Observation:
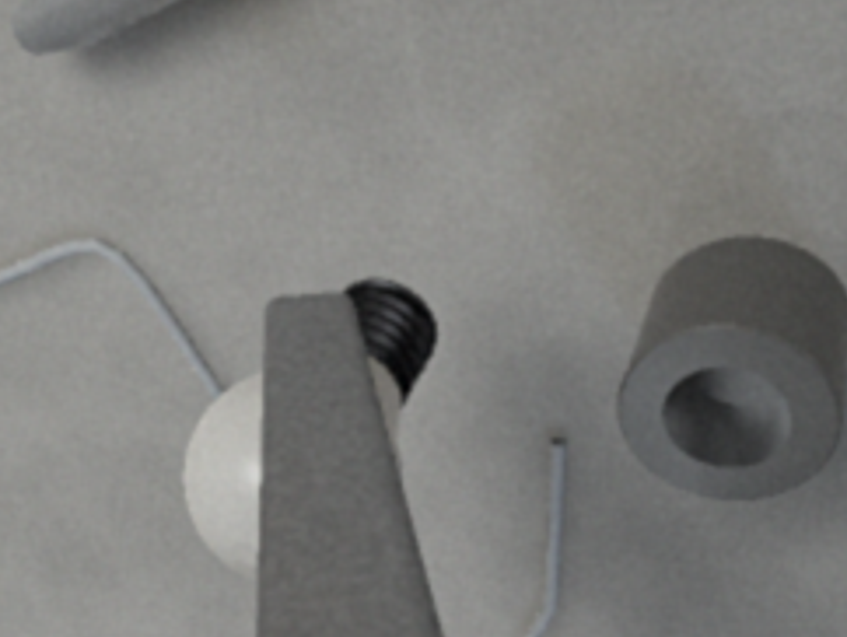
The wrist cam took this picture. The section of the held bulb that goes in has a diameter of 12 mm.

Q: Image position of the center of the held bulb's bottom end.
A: (388, 321)
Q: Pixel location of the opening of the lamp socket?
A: (725, 418)
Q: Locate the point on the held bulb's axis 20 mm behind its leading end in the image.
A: (315, 442)
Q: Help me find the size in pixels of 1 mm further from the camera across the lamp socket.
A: 7.9
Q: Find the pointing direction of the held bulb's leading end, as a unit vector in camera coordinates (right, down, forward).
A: [0.39, -0.67, 0.63]
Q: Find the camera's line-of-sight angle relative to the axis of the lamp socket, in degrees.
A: 36
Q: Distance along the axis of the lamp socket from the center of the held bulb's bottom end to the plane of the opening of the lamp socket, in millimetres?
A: 4.2 mm
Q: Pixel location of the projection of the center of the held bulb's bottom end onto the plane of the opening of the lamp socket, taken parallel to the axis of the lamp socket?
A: (401, 301)
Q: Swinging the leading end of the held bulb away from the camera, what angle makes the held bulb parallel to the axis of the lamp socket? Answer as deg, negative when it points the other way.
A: +5
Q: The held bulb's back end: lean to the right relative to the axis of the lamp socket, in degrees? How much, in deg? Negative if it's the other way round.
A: -1
